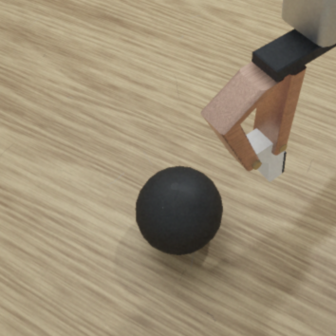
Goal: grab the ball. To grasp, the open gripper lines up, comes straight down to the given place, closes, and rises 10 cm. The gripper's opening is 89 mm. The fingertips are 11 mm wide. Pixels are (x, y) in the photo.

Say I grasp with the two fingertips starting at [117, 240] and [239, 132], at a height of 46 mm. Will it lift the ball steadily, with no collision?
No
